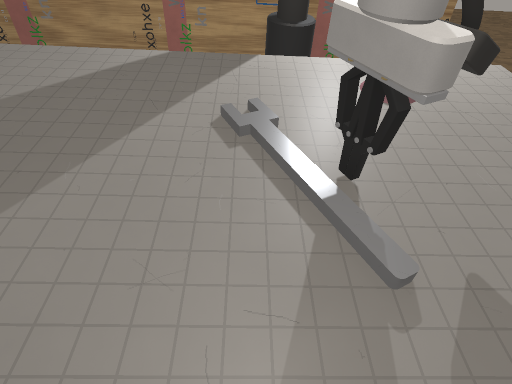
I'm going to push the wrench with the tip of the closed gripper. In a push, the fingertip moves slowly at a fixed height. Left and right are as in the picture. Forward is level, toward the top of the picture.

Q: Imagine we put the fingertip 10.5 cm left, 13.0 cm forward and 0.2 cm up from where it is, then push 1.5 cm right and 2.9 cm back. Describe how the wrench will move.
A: It slides along with almost no turn.
